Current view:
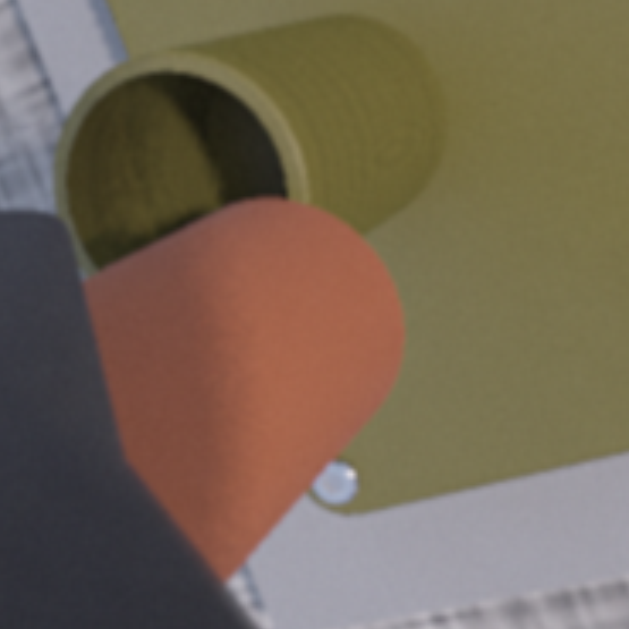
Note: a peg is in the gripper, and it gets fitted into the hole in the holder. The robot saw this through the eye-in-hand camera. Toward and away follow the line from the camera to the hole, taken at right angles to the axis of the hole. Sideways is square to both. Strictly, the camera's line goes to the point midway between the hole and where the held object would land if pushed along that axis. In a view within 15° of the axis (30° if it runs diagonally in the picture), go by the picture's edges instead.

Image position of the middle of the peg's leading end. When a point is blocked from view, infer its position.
(281, 322)
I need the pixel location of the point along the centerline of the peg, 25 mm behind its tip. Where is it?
(152, 423)
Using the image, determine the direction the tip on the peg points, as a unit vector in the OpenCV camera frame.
[0.44, -0.26, 0.86]
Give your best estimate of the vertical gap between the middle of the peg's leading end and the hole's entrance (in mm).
3.6 mm
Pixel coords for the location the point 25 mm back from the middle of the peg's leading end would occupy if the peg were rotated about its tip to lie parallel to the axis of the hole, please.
(145, 422)
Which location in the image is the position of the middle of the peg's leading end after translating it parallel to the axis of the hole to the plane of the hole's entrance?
(296, 311)
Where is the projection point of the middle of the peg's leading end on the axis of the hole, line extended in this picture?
(154, 203)
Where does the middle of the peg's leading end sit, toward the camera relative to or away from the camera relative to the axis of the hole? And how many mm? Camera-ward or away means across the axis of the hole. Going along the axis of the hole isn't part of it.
Toward, 4.8 mm
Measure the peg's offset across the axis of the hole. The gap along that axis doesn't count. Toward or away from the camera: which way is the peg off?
Toward the camera
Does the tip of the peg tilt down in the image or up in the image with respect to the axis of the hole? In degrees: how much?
Up, 0.6°
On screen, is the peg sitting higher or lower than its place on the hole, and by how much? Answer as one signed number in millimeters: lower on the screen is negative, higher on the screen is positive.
-13.8 mm
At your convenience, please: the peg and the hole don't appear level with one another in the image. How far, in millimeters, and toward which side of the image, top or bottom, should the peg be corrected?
Toward the top, 13.8 mm
